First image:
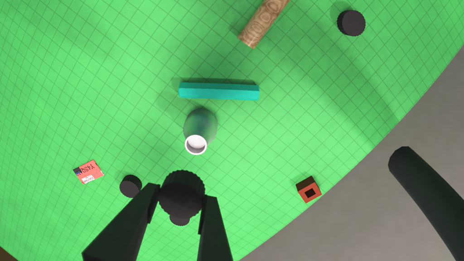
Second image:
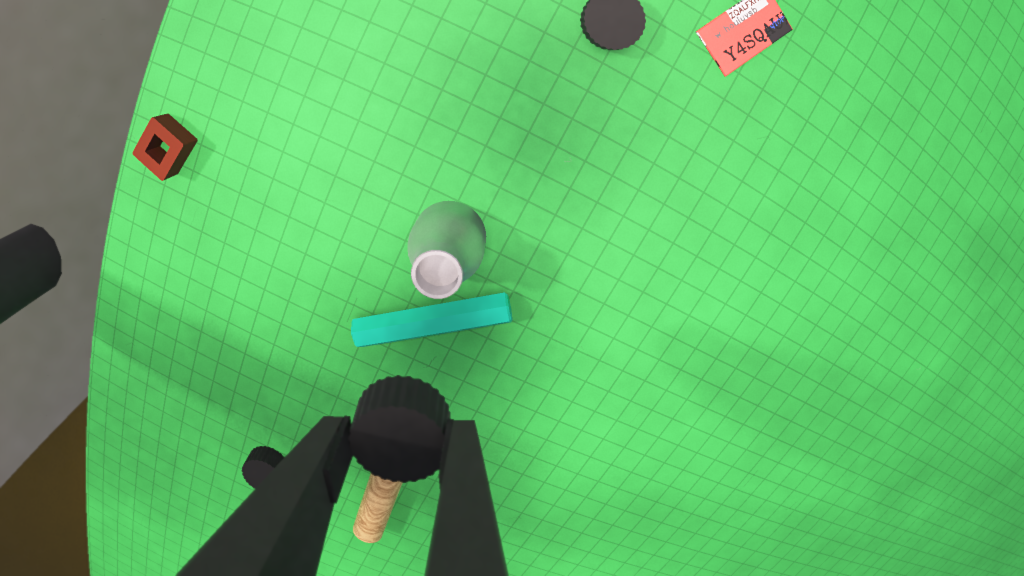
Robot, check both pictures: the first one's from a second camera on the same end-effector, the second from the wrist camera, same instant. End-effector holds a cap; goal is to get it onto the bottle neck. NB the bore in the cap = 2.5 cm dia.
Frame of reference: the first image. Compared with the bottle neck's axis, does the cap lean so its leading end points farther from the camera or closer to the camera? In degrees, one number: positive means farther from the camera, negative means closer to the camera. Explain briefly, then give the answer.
Leading end at [184, 188]
10 mm back along its center line: [181, 196]
If it were straight, that would be at [182, 196]
The difference has a component of 0.4 px closer to the camera
At about 1.14 px/mm, that's 0.4 / 1.14 = 0.4 mm
Its rear end leans asin(0.4 / 10) = 2° that way, so its leading end points farther from the camera
So: 2
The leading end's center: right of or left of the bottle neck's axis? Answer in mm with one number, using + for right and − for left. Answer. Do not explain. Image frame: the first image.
0.0
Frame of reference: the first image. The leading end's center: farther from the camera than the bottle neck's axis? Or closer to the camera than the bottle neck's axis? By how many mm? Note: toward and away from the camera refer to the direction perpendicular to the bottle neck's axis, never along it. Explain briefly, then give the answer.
The first image: leading end at [184, 188], bottle neck at [195, 145]
The second image: leading end at [403, 414], bottle neck at [436, 275]
Let g be the gap along the axis, d the offset away from the first image's camera, and s the offset to the right in the first image
s ≈ 0.0 mm
In the first image it looks 31.2 mm out along the axis: 0.47 g + 0.88 d = 31.2
In the second image it looks 45.1 mm out along the axis: 0.38 g - 0.89 d + 0.25 s = 45.1
Solving: g = 89.6 mm, d = -12.4 mm
So: Closer, 12.4 mm
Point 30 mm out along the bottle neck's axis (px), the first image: [191, 160]
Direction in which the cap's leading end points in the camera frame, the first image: [0.04, -0.36, 0.93]
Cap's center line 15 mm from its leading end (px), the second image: [398, 444]
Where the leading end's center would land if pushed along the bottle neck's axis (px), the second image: [436, 300]
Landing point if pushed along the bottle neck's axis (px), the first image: [198, 134]
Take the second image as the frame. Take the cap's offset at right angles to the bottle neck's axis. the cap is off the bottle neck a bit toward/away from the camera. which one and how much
away, 11.9 mm
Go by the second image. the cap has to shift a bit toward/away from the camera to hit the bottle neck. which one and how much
toward, 11.9 mm
